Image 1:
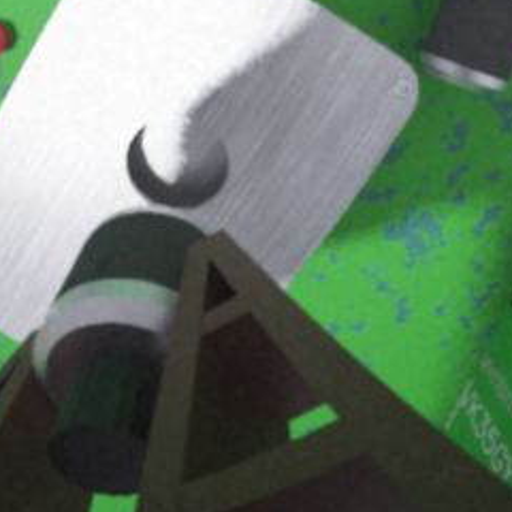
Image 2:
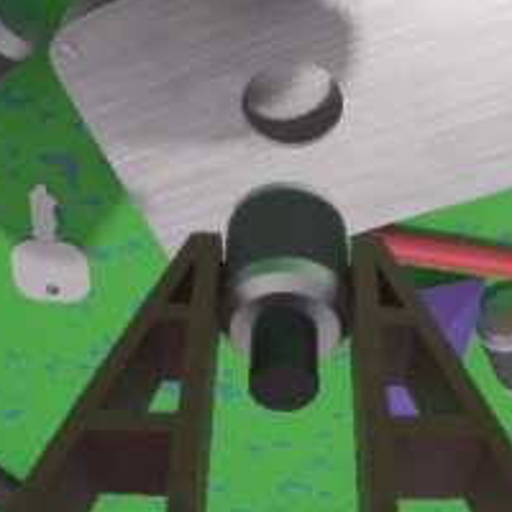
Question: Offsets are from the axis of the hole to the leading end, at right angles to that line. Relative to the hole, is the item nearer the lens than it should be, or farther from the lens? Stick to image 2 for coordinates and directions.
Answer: Nearer
